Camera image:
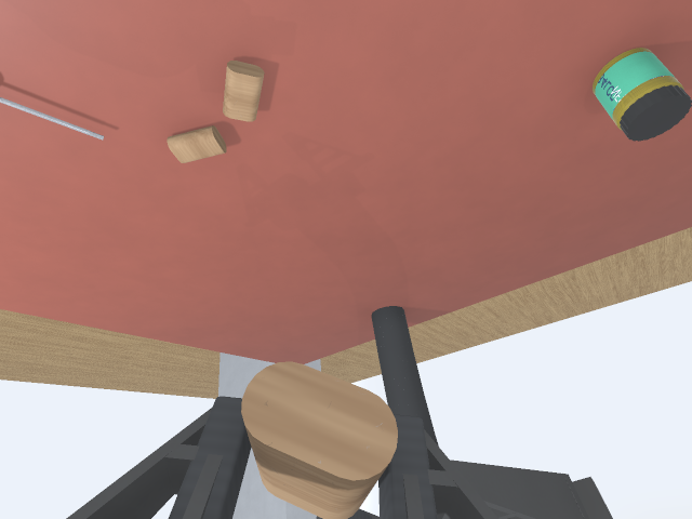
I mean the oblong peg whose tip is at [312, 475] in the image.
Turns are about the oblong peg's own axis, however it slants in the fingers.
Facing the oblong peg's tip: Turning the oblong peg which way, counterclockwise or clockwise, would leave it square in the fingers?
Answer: clockwise
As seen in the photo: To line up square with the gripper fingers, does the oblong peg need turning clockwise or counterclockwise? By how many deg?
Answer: 16° counterclockwise
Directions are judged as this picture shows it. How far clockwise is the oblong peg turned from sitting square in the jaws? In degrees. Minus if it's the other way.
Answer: +16
